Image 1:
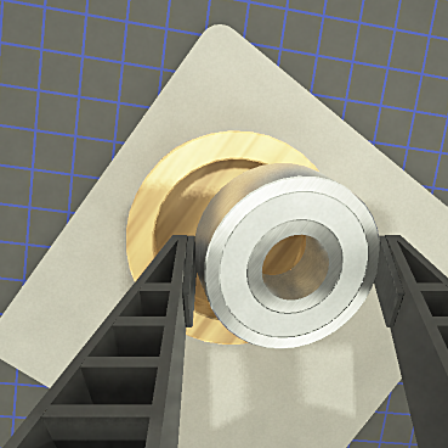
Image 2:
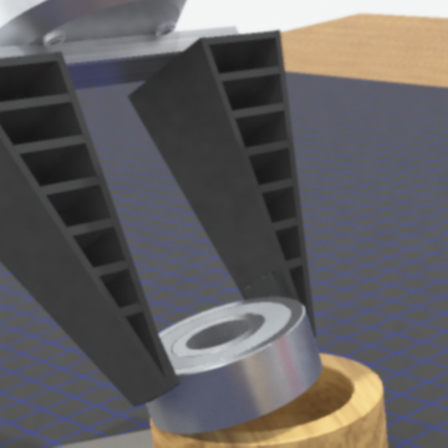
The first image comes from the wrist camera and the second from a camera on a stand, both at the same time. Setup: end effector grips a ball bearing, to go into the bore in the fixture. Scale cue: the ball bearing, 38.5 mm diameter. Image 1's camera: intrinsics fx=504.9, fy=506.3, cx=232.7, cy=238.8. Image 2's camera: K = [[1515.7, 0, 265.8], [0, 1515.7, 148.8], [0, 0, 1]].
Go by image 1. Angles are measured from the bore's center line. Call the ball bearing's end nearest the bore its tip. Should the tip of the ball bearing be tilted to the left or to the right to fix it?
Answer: The tip should be tilted to the right.
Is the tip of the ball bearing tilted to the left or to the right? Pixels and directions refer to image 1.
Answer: The tip is tilted to the left.
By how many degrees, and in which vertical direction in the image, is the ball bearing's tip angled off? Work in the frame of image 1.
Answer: 9.4° up
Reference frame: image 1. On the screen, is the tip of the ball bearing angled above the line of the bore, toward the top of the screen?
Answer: Yes
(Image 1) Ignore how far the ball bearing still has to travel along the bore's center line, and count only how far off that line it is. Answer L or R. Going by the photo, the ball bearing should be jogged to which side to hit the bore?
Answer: L
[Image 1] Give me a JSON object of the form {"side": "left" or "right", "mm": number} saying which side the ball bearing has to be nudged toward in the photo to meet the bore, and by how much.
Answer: {"side": "left", "mm": 8.7}
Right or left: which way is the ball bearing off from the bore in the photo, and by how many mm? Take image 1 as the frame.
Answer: Right, 8.7 mm
